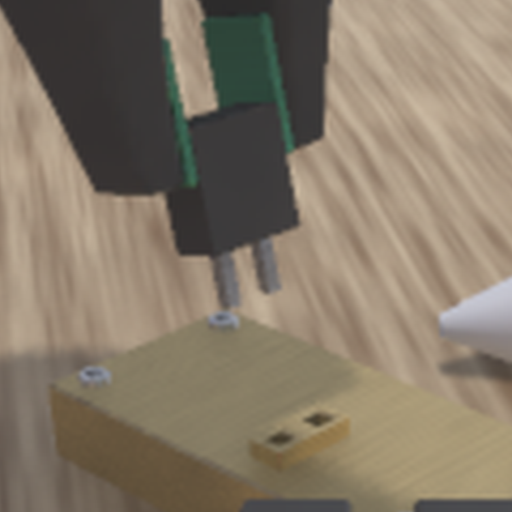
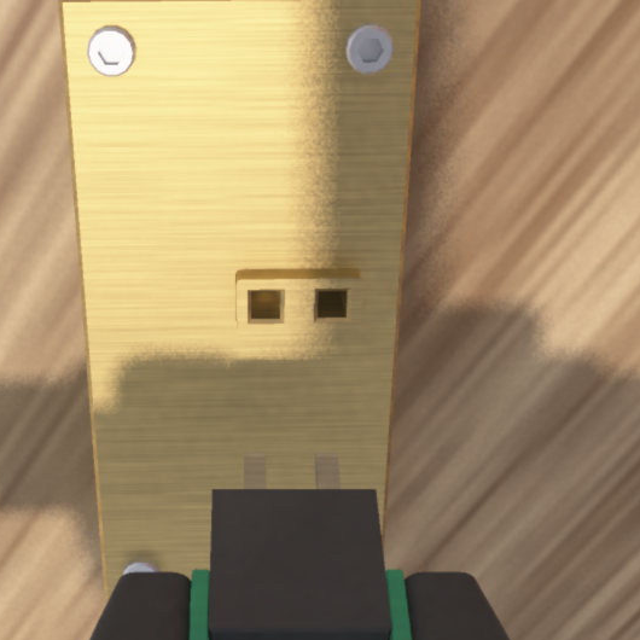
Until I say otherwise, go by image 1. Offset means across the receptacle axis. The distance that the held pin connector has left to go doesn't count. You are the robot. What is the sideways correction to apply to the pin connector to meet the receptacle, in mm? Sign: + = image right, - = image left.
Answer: +6 mm
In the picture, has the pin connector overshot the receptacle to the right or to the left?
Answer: It has overshot to the left.
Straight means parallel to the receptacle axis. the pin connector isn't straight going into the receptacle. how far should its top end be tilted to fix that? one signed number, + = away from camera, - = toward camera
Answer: -11°
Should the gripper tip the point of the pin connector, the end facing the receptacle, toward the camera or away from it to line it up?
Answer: Away from it
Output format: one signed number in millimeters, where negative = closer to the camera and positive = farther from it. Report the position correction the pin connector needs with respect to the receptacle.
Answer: -10
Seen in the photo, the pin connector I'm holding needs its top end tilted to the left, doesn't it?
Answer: No
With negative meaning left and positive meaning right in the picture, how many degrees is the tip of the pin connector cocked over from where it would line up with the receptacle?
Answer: 7°
